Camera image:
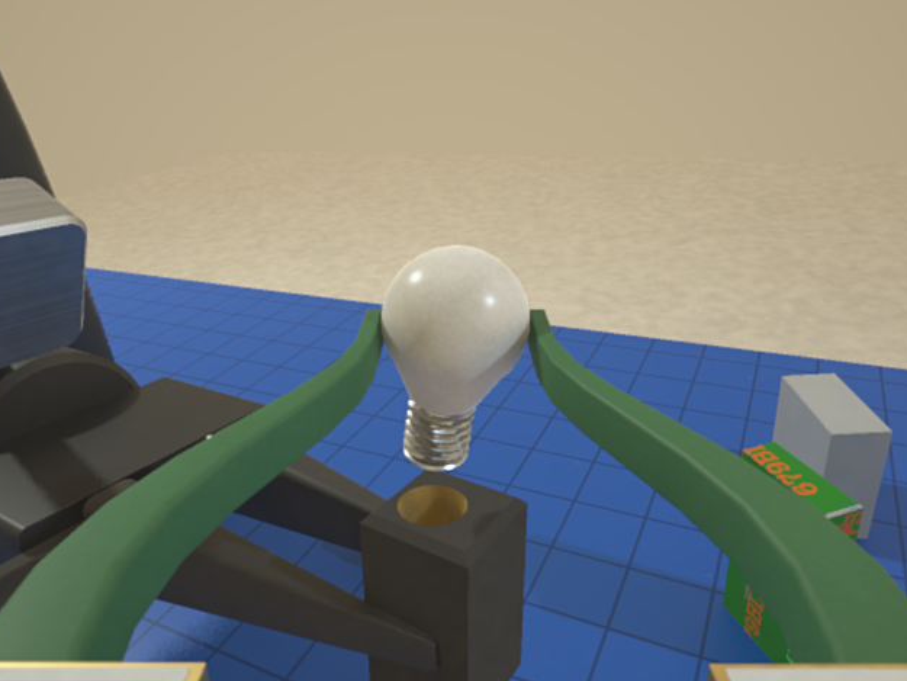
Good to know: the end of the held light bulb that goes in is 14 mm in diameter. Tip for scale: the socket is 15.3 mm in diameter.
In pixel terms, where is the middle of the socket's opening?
(432, 504)
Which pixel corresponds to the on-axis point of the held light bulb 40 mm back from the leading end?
(462, 276)
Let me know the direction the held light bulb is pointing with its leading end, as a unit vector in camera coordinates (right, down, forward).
[-0.14, 0.89, 0.44]
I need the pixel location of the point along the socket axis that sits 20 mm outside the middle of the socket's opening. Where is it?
(431, 423)
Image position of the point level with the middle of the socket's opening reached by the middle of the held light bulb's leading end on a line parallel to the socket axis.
(435, 504)
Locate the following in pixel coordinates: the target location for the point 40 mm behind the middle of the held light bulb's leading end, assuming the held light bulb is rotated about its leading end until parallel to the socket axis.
(431, 269)
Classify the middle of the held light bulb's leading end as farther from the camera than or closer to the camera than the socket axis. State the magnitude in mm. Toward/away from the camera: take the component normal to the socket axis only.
0.0 mm
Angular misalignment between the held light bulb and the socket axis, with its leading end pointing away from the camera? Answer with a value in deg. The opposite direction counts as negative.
5.2
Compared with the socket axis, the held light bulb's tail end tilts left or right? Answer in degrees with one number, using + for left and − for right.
-8.2
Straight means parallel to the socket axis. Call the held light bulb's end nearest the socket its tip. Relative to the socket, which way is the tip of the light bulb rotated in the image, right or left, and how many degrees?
Left, 8.2 degrees
